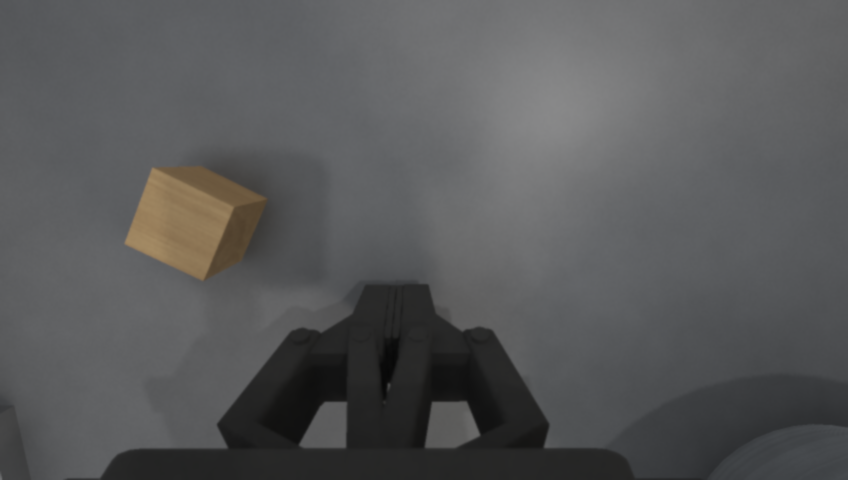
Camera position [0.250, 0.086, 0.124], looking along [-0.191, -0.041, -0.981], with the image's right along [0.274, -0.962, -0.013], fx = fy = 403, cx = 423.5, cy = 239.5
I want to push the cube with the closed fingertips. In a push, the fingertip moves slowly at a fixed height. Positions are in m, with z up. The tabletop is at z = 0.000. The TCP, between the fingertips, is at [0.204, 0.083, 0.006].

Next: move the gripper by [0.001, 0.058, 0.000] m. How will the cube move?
It slides, and turns clockwise by about 60° (seen from above).

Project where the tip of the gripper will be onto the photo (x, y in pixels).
[215, 253]

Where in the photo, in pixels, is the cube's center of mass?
[202, 219]

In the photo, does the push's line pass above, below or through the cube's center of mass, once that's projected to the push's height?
Below it

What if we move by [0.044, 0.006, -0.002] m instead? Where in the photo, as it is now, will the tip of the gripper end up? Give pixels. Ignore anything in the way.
[418, 163]

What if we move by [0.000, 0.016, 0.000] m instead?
[347, 294]
